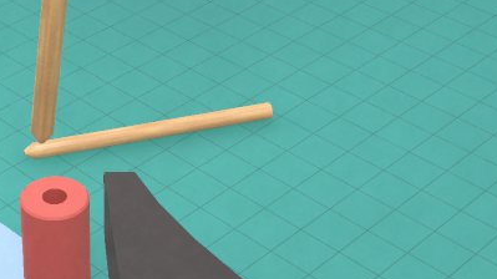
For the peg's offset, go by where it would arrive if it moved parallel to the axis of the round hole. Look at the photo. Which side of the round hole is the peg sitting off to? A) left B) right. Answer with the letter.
A
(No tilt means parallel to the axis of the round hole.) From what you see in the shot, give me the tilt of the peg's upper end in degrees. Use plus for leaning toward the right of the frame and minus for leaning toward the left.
6°
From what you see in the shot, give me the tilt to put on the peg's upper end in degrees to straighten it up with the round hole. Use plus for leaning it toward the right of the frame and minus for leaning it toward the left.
-6°
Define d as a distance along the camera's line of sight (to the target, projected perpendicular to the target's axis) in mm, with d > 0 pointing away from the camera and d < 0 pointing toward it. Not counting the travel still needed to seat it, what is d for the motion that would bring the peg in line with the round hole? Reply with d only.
-3.3
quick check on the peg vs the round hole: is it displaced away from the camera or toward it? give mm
away from the camera, 3.3 mm
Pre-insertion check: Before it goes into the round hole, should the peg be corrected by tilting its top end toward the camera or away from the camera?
Its top end should be tilted 6° away from the camera.
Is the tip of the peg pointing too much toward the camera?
No
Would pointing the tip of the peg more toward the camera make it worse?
No
